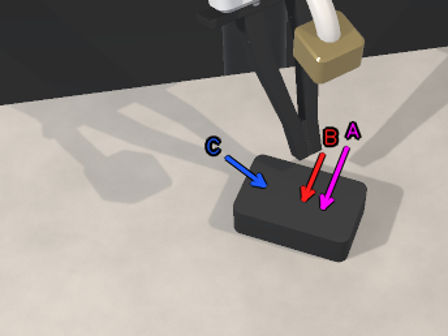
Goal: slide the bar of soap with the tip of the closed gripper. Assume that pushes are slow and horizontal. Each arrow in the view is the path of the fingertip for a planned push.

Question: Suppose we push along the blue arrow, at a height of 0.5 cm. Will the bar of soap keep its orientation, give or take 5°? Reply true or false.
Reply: true
